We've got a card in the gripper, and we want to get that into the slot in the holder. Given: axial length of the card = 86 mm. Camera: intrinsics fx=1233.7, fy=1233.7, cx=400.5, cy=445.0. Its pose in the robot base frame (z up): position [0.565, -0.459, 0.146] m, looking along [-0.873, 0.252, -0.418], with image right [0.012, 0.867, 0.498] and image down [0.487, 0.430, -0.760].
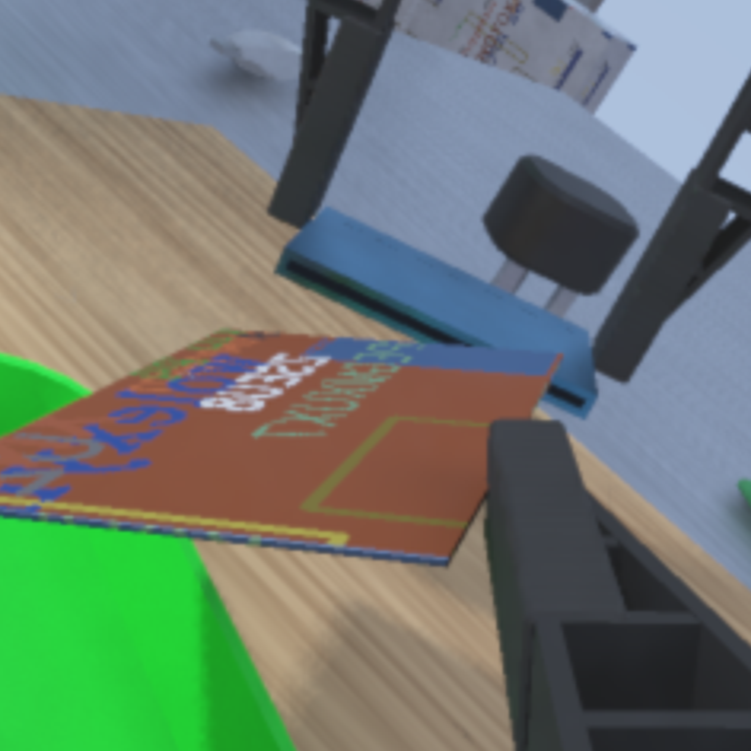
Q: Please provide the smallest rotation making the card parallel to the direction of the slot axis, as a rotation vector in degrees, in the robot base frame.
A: [-1, -1, 9]

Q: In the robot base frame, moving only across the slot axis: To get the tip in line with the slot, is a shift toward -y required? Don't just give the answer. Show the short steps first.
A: Move to the right ≈ 6.8 mm, along [0.16, 0.97, 0.20]
Move away from the viewer ≈ 0.9 mm, along [0.12, 0.18, -0.98]
y: 6.8 × 0.97 + 0.9 × 0.18 = 6.8 mm
=> no

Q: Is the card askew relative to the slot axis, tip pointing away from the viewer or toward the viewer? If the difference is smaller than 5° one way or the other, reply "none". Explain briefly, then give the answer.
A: Tip at (388,343)
50 mm back along its center line: (281,426)
If it were straight, that would be at (339,455)
The difference has a component of 6.2 px toward the viewer
At about 8.01 px/mm, that's 6.2 / 8.01 = 0.8 mm
Its tail end leans asin(0.8 / 50) = 1° that way, so its tip points away from the viewer
=> none

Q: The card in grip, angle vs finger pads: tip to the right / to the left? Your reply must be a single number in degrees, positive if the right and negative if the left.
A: 14

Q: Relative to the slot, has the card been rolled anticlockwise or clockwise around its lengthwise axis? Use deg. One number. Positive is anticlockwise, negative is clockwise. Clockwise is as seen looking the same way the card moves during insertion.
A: 24

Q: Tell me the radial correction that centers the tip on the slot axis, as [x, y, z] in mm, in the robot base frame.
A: [1.2, 6.7, 0.5]

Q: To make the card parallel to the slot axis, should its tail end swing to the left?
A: no

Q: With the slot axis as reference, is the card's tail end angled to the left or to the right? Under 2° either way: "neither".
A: left

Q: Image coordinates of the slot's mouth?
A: (436,334)

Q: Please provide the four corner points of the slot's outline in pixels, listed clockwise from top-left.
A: (291,259), (584,398), (579,408), (286,270)

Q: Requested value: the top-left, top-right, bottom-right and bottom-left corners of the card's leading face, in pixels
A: (231,329), (554,352), (554,358), (231,334)

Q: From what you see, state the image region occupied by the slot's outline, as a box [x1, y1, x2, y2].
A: [286, 259, 584, 408]

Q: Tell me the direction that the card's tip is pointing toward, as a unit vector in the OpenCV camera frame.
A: [0.24, -0.27, 0.93]

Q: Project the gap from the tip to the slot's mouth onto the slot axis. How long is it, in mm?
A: 17.3 mm

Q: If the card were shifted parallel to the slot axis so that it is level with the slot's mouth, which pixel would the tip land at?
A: (400,316)
